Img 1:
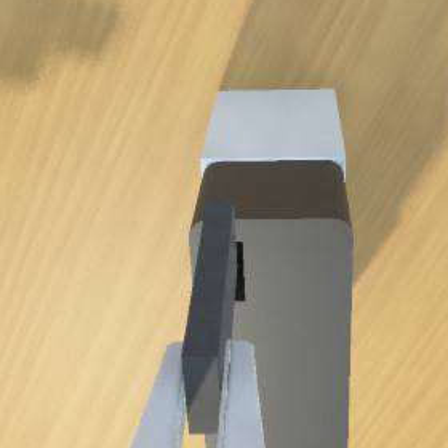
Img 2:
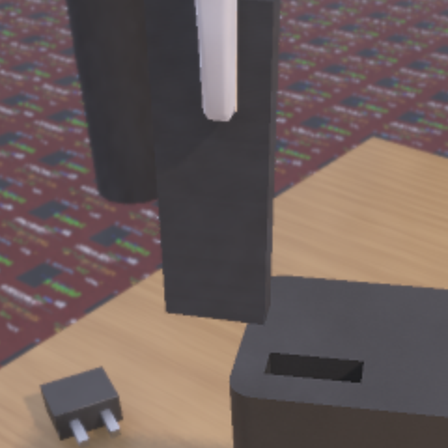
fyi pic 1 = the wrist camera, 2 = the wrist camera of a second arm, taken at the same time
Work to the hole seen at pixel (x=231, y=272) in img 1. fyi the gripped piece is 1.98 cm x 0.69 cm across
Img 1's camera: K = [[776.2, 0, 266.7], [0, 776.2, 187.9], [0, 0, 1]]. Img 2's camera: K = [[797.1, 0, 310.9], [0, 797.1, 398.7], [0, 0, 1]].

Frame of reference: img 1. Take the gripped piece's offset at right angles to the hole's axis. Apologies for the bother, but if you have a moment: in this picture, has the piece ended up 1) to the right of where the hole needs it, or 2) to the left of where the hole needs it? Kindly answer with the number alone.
2

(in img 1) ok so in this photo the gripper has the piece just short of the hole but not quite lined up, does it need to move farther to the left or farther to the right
farther to the right
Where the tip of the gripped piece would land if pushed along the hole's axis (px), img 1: (225,211)
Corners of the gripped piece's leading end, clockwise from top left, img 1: (206,201), (233,200), (237,265), (211,266)
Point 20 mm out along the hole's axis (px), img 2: (316,286)
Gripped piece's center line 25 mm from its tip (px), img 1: (215,291)
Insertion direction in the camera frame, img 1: [0.02, -0.44, 0.90]
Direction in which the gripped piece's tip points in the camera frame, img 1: [0.01, -0.48, 0.88]
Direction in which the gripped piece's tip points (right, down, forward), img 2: [-0.06, 0.76, 0.65]

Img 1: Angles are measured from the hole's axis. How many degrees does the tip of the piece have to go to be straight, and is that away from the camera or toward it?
2°, away from the camera
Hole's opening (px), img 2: (314,367)
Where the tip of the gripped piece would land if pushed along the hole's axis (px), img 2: (222,360)
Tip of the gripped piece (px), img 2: (218,309)

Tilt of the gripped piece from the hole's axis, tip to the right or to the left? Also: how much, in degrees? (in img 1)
1 degree left

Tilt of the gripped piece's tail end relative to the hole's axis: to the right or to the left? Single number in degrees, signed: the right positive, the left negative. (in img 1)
1
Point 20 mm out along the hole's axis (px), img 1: (226,313)

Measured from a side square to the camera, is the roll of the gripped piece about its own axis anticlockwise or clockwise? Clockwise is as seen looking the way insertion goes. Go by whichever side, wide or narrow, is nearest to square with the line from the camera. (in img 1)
Anticlockwise

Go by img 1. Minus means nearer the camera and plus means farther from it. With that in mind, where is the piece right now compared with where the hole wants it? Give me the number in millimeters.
-19 mm

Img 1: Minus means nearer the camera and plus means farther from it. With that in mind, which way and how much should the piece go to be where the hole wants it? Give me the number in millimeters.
+19 mm
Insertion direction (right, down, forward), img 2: [-0.02, 0.75, 0.66]
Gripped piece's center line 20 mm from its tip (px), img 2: (217,219)
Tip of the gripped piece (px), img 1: (222,234)

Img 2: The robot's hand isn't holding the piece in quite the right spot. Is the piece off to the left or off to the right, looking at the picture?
It's off to the left.

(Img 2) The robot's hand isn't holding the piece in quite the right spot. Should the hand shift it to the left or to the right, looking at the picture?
It should shift it to the right.
